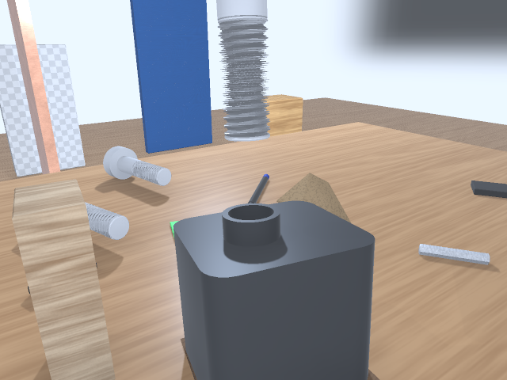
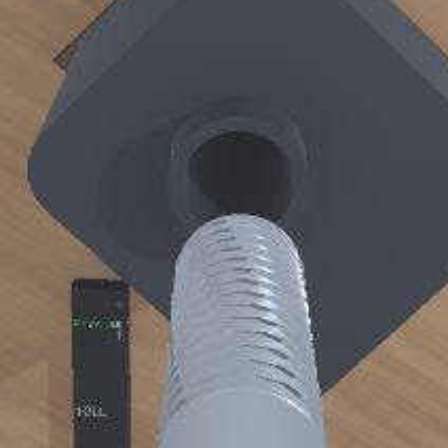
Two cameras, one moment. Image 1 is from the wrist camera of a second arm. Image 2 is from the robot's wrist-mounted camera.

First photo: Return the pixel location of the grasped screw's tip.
(247, 137)
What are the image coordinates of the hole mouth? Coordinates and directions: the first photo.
(250, 212)
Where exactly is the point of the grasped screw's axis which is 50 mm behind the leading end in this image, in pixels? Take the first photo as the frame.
(242, 8)
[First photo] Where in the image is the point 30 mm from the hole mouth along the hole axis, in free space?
(248, 145)
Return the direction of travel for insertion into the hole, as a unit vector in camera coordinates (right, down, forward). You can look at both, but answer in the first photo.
[0.04, 0.96, 0.28]
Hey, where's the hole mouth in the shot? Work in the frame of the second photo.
(238, 184)
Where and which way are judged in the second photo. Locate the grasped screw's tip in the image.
(239, 271)
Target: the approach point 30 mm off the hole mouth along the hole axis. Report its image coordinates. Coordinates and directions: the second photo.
(239, 262)
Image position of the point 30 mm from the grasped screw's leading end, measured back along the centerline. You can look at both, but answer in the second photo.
(241, 384)
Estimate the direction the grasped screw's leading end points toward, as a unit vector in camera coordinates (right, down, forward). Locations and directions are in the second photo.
[-0.02, -0.20, 0.98]
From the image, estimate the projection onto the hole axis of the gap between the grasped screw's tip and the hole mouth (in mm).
33.1 mm
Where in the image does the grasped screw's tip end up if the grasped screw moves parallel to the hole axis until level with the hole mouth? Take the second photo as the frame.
(238, 183)
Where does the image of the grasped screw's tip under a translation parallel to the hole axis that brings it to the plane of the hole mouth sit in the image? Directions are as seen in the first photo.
(250, 212)
